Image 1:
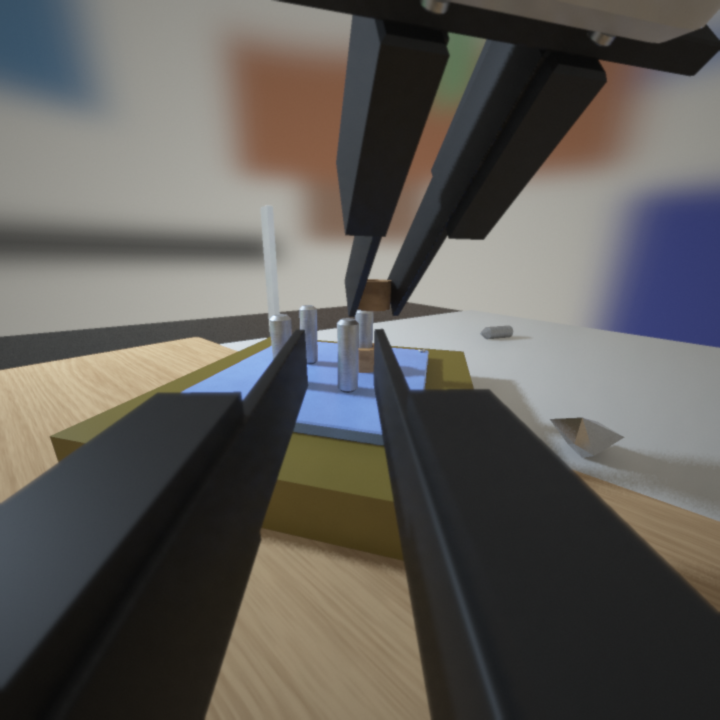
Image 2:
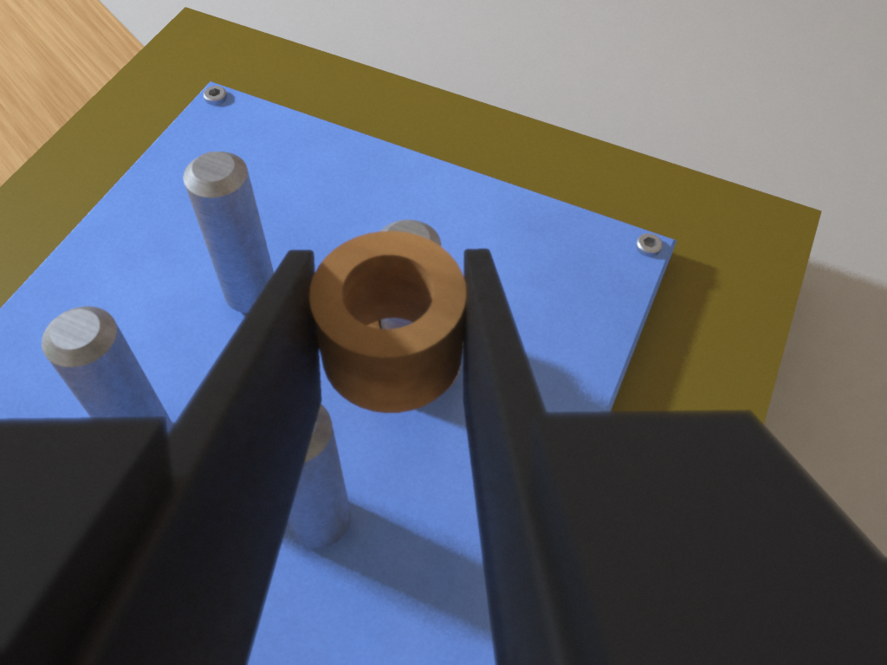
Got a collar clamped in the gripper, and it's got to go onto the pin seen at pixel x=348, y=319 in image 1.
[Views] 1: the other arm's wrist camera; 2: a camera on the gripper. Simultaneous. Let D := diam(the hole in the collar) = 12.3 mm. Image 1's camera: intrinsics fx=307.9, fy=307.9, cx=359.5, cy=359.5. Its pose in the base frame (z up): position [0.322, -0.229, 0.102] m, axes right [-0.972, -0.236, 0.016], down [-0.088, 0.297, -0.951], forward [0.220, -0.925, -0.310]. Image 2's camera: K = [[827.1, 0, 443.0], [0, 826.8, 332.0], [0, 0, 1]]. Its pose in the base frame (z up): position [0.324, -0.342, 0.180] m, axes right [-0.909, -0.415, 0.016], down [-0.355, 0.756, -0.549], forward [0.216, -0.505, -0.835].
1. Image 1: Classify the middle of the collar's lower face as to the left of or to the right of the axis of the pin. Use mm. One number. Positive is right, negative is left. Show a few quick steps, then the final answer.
Lower end at (371, 308), pin at (348, 319)
Gap along the axis ≈ 4.0 mm
Pushed straight on, it lands at (371, 315)
Its miss has a component of 22.8 px right
Scale that way ≈ 1.84 px/mm
Offset = 22.8 / 1.84 = 12.4 mm
=> +12.4
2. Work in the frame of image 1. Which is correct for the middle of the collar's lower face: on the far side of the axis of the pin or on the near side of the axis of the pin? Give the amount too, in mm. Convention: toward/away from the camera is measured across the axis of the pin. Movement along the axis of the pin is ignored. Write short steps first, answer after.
Image 1: lower end at (371, 308), pin at (348, 319)
Image 2: lower end at (392, 351), pin at (291, 423)
Let g be the gap along the axis, d the offset away from image 1's camera, and s the offset to the right in image 1
s ≈ 12.4 mm
In image 1 it looks 6.2 mm out along the axis: 0.98 g + 0.18 d - 0.01 s = 6.2
In image 2 it looks 5.6 mm out along the axis: 0.48 g + 0.75 d - 0.46 s = 5.6
Solving: g = 4.2 mm, d = 12.4 mm
=> 12.4 mm to the far side
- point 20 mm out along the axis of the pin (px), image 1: (348, 280)
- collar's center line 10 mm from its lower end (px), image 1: (371, 290)
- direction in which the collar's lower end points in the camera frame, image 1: [-0.02, 0.95, 0.31]
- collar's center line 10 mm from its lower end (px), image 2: (389, 313)
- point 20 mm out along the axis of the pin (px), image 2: (269, 350)
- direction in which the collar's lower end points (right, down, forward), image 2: [-0.02, 0.55, 0.84]
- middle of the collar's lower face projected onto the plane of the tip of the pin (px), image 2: (393, 365)
